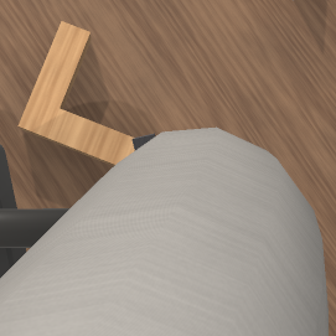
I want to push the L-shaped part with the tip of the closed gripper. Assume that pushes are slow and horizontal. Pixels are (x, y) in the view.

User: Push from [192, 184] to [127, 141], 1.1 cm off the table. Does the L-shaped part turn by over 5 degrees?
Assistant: No
